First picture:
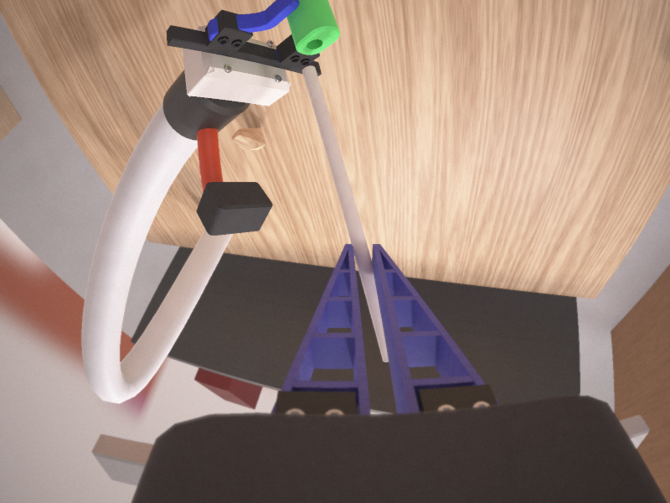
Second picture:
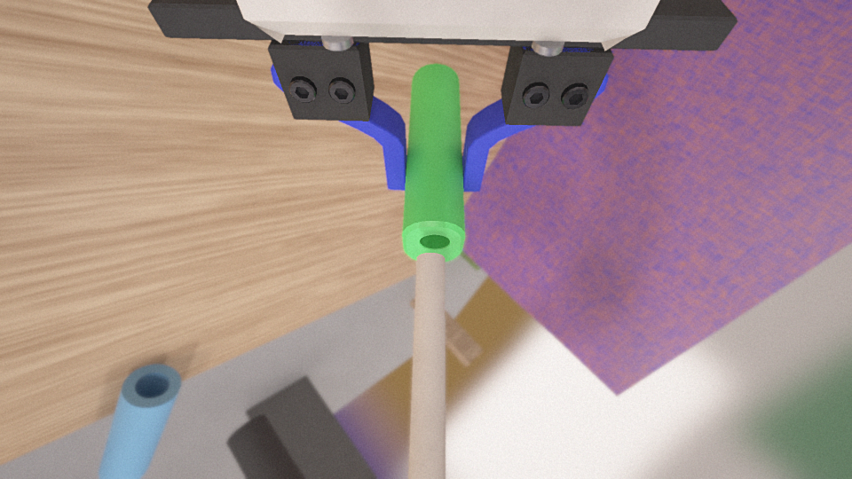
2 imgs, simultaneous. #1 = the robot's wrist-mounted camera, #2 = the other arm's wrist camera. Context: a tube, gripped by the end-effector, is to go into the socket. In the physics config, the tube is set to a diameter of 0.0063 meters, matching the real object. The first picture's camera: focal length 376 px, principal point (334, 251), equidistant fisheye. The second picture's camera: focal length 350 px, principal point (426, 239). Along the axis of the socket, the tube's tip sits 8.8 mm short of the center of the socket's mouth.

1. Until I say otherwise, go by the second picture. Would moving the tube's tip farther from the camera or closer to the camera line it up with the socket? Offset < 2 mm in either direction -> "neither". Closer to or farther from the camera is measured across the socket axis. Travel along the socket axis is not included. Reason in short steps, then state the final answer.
The second picture: tip at (430, 259), socket at (434, 242)
The first picture: tip at (308, 69), socket at (314, 44)
Let g be the gap along the axis, d the offset away from the second picture's camera, and s the offset to the right in the second picture
s ≈ -0.9 mm
In the second picture it looks 3.6 mm out along the axis: 0.88 g + 0.48 d = 3.6
In the first picture it looks -6.2 mm across the axis (right is positive): 0.8 d - 0.61 s = -6.2
Solving: g = 8.7 mm, d = -8.4 mm
So: Farther
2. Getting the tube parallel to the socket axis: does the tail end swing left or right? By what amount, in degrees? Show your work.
Tip at (430, 259)
30 mm back along its center line: (428, 408)
If it were straight, that would be at (428, 408)
The difference has a component of 0.0 px right
At about 5.52 px/mm, that's 0.0 / 5.52 = 0.0 mm
Its tail end leans asin(0.0 / 30) = 0° that way
So: 0 deg
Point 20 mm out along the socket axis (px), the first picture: (325, 79)
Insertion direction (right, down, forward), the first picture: [-0.26, -0.96, 0.06]
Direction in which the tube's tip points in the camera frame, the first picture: [-0.26, -0.96, 0.06]
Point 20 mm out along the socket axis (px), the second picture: (433, 319)
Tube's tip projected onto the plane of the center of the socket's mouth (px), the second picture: (431, 225)
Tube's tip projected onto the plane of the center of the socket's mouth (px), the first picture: (304, 55)
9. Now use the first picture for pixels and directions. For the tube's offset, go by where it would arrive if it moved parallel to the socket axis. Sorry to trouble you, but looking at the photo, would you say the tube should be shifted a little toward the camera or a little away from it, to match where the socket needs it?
toward
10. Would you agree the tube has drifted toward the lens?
No
